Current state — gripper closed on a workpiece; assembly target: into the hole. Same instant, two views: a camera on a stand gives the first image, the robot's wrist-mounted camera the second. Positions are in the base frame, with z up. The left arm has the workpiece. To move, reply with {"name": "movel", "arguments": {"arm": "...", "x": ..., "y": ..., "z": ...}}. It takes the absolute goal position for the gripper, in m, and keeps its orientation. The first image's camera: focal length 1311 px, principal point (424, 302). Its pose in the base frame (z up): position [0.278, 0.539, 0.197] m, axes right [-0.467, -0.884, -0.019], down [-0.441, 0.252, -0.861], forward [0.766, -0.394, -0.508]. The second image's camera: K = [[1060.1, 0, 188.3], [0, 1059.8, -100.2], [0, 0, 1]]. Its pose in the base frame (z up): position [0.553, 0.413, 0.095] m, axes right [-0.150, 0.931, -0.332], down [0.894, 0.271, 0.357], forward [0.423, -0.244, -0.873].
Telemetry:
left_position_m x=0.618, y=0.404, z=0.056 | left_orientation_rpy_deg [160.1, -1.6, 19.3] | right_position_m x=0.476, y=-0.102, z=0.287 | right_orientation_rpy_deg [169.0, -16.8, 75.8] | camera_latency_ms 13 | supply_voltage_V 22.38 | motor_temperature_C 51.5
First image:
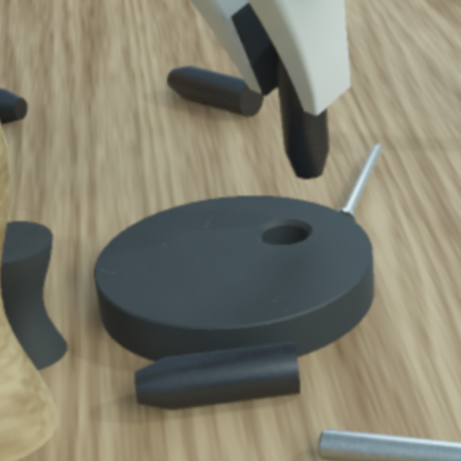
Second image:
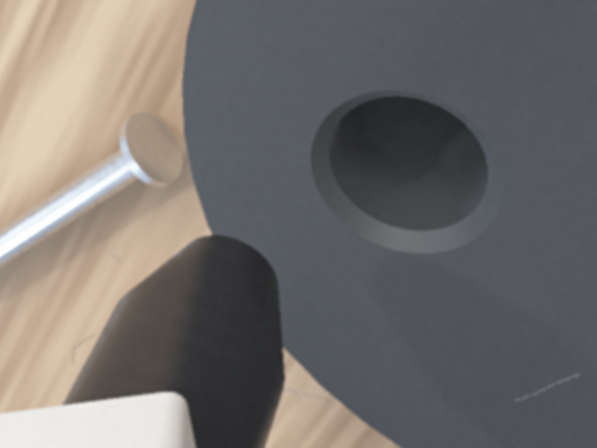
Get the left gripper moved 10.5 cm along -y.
{"name": "movel", "arguments": {"arm": "left", "x": 0.618, "y": 0.299, "z": 0.056}}
